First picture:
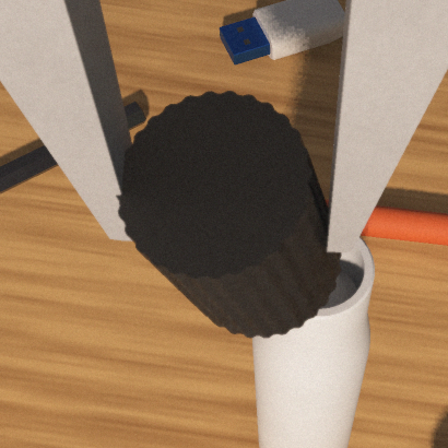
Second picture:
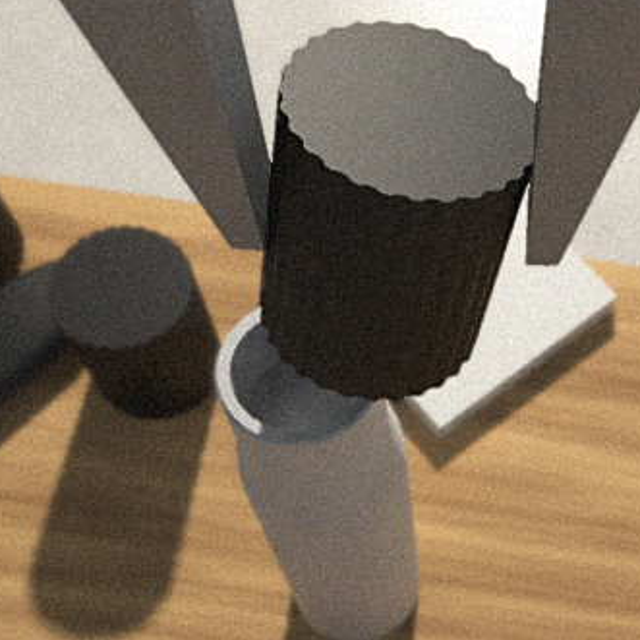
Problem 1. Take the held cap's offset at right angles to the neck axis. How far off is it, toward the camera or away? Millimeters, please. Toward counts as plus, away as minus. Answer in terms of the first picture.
+3.7 mm
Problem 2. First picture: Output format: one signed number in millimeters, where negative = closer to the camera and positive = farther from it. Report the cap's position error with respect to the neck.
-3.7
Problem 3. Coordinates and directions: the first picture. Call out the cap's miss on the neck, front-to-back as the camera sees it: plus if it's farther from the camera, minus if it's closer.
-3.7 mm
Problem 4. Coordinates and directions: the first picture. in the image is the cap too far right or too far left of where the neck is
too far left
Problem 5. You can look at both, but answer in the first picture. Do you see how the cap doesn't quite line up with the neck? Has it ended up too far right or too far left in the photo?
It's ended up too far left.
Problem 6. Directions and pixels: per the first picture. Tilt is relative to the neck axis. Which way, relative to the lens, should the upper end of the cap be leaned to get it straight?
Away from the lens
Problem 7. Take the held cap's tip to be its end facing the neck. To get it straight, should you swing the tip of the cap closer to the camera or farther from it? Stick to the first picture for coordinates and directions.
closer
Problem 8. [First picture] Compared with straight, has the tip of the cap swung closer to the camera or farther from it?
farther
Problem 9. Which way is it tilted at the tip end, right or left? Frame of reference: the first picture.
right
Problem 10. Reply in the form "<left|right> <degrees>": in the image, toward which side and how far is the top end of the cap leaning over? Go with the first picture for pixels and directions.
left 11
